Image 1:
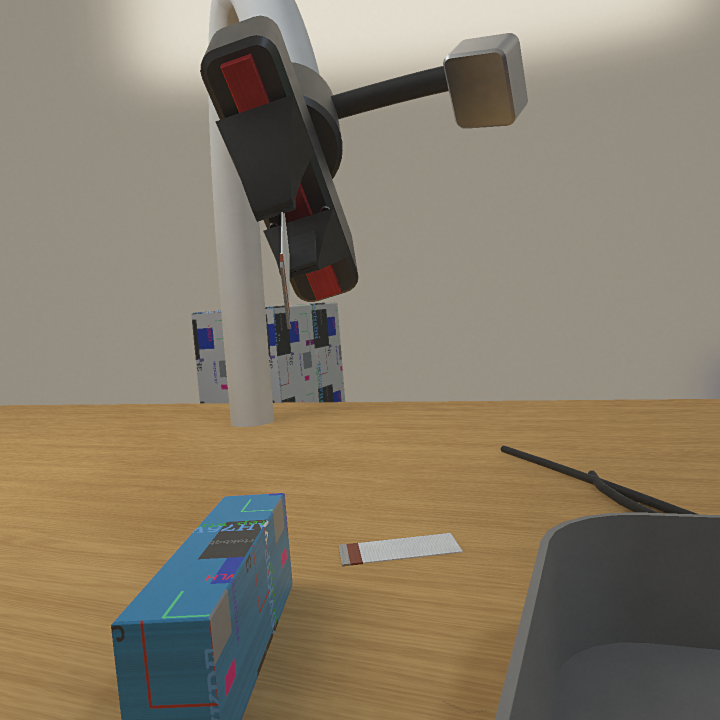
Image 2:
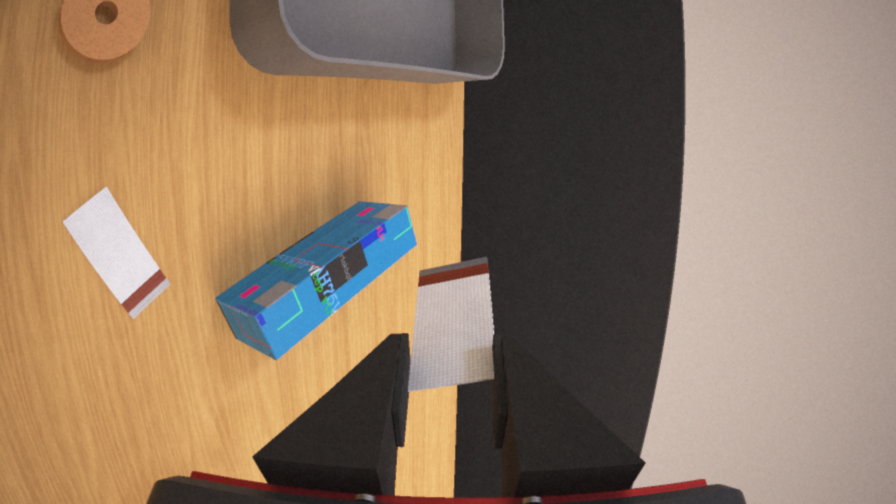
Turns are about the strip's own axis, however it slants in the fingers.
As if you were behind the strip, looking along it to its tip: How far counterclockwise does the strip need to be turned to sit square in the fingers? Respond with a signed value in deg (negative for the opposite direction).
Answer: -14.9
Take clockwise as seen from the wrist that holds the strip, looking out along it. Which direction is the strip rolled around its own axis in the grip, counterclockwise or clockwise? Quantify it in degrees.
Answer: Counterclockwise, 14.9°
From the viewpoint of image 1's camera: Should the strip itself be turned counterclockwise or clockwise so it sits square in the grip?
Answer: Counterclockwise
